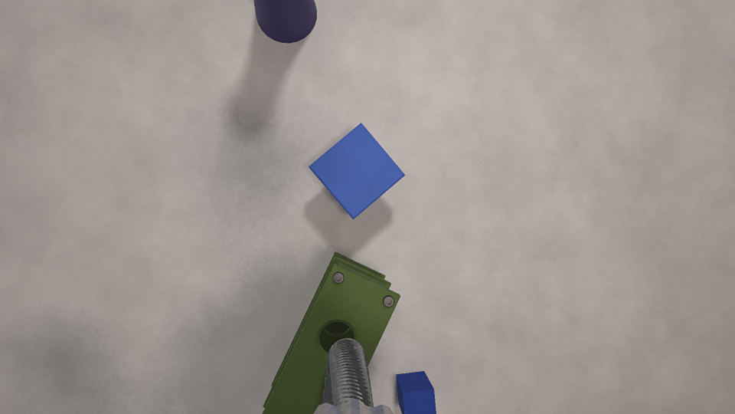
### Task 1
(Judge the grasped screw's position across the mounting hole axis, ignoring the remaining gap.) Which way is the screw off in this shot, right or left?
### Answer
It's off to the right.
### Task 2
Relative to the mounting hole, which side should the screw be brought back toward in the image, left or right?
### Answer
Left
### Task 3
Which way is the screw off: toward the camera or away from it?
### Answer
Away from the camera, 1.5 mm.
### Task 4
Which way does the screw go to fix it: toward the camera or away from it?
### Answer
Toward the camera, 1.5 mm.
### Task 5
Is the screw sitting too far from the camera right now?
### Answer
Yes
